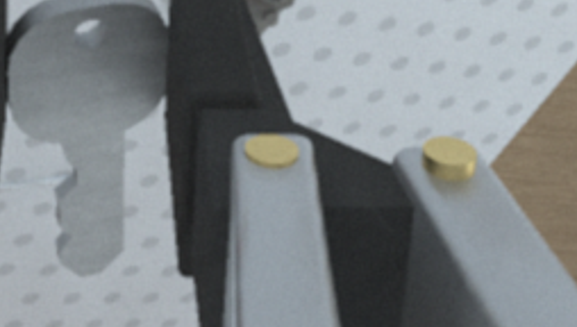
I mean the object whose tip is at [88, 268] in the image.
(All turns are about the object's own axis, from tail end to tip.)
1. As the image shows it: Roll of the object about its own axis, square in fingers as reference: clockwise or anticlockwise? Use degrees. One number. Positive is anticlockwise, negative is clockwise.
15.6
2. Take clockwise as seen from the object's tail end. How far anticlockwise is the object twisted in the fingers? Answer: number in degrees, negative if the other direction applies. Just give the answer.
15.6
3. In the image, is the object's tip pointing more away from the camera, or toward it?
Away
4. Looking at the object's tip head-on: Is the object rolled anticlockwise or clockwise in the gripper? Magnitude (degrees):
15.6 degrees clockwise
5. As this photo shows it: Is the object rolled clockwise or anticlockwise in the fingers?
Anticlockwise
